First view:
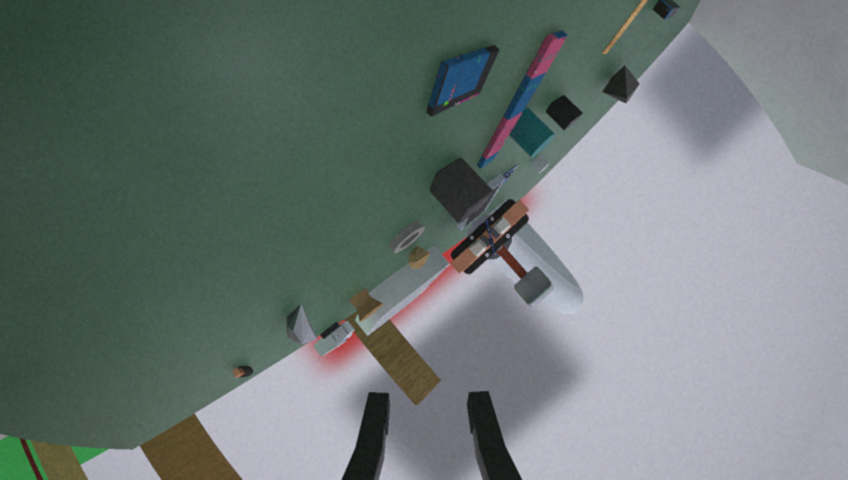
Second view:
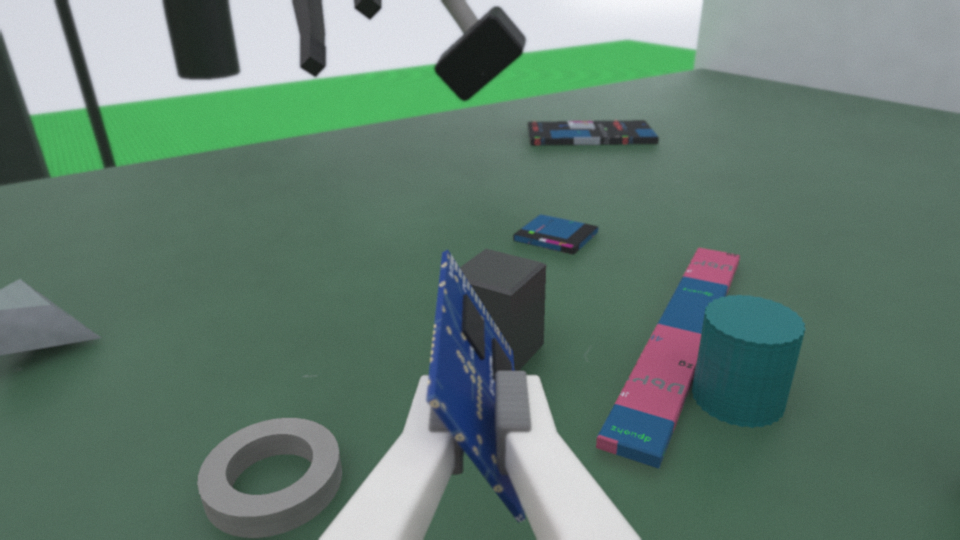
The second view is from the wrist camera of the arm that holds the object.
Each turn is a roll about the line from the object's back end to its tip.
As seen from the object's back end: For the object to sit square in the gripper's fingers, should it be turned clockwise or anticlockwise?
clockwise
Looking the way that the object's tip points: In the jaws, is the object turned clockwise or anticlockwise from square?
anticlockwise
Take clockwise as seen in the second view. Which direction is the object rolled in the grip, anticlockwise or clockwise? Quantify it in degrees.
anticlockwise, 28 deg
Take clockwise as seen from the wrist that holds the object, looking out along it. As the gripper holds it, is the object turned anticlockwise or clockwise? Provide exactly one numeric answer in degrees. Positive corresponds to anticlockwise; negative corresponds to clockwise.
28
